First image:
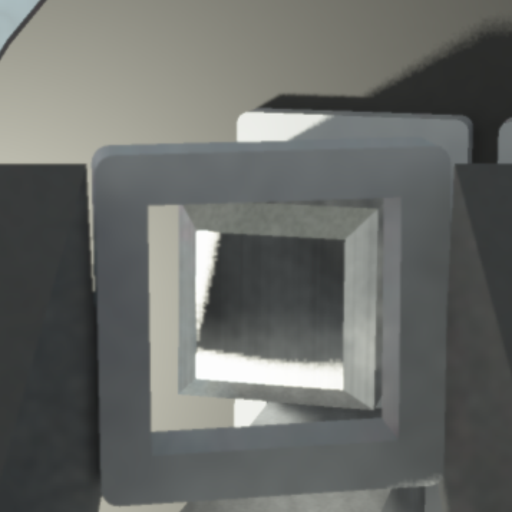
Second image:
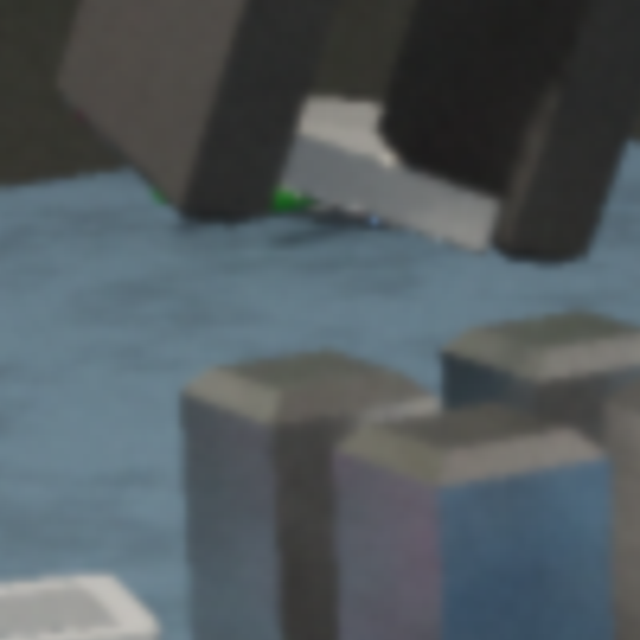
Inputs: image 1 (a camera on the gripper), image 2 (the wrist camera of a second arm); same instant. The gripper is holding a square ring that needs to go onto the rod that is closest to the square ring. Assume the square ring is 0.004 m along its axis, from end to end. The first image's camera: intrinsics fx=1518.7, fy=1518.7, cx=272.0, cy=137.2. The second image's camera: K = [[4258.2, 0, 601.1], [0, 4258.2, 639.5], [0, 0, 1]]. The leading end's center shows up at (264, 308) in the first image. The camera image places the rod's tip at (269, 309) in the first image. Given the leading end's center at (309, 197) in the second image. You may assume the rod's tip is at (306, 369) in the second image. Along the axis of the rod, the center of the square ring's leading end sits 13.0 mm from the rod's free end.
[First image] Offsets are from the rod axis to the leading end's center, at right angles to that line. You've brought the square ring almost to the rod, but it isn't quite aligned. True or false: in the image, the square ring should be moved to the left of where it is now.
True
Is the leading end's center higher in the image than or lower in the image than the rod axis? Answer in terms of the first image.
higher
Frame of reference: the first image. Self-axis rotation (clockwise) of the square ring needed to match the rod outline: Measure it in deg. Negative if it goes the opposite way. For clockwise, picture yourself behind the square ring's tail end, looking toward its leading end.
0.8
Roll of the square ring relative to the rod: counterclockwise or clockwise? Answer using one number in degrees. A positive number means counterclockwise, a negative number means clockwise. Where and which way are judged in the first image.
0.8
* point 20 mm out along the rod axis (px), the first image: (193, 385)
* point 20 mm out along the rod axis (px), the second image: (296, 119)
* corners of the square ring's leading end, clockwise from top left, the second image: (130, 137), (266, 181), (489, 257), (348, 211)
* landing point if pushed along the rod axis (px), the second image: (315, 357)
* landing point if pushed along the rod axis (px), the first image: (306, 267)
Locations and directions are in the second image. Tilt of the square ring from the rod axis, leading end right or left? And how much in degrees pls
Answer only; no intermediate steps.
20.4° left
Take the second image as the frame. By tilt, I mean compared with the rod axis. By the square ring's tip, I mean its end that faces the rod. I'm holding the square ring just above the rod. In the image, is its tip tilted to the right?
No
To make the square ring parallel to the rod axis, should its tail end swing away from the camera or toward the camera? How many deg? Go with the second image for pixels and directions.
10.7° toward
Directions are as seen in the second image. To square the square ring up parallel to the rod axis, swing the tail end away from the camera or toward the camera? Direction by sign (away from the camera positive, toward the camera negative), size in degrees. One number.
-10.7
